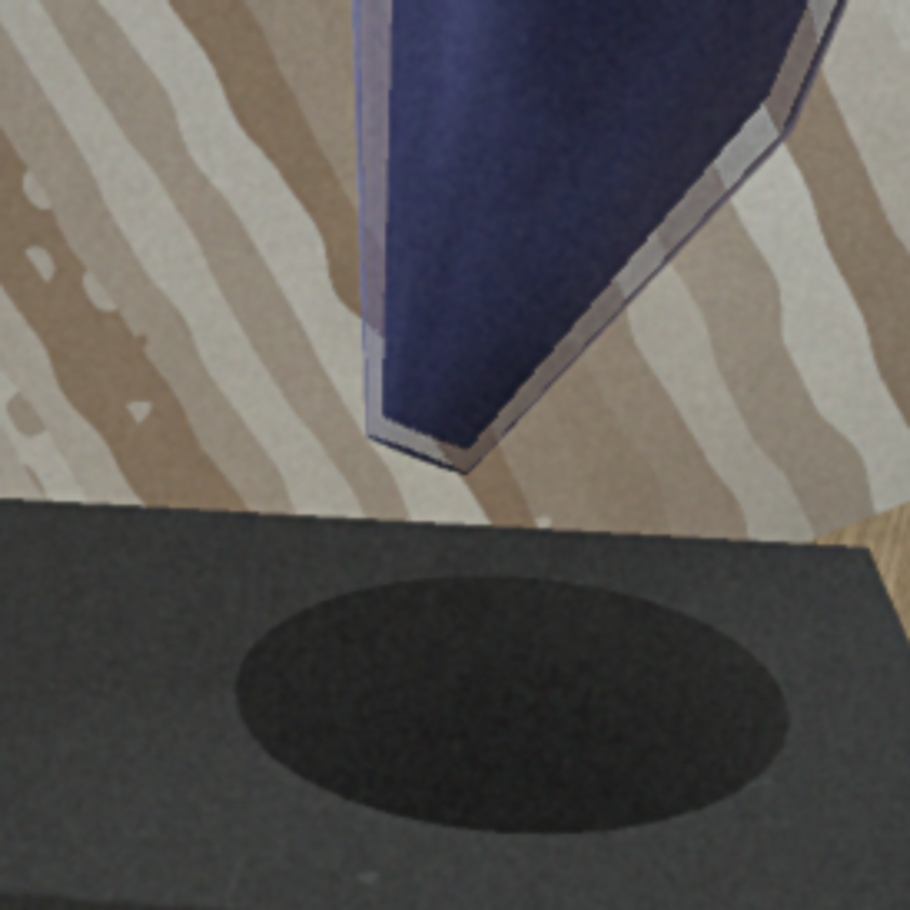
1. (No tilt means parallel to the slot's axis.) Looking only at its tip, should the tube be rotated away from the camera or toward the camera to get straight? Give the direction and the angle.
Away from the camera, 16°

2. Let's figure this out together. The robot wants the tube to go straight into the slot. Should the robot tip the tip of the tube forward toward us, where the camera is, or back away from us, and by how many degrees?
Back away from us, 16 degrees.

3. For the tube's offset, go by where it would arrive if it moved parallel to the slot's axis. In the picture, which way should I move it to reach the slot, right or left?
right

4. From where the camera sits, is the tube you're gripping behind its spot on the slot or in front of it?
Behind

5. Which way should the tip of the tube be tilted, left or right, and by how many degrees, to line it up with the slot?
Right, 19 degrees

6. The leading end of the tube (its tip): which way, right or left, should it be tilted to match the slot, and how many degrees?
Right, 19°

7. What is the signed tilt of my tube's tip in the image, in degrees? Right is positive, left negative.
-19°
